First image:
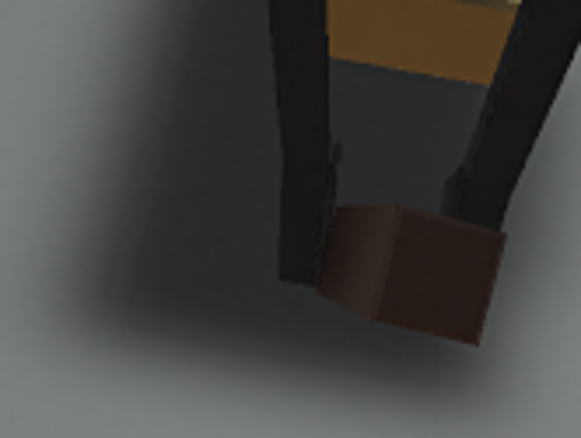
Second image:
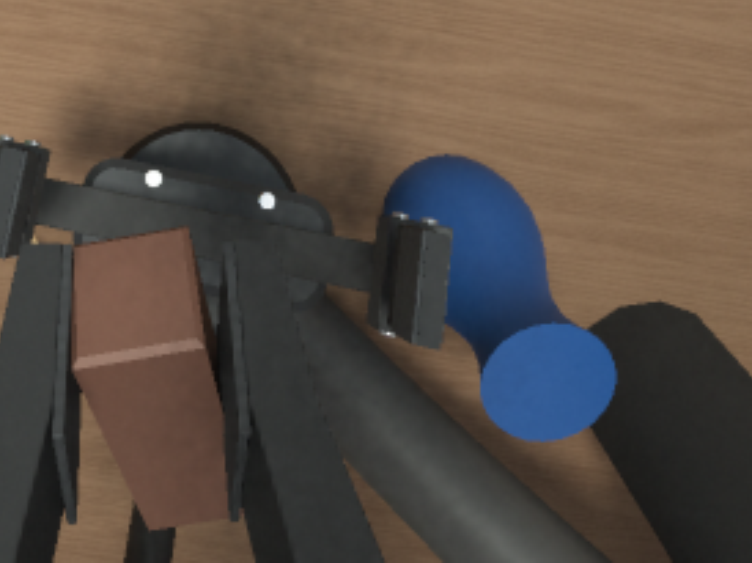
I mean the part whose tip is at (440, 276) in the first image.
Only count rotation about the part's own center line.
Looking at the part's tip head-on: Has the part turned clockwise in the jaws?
yes
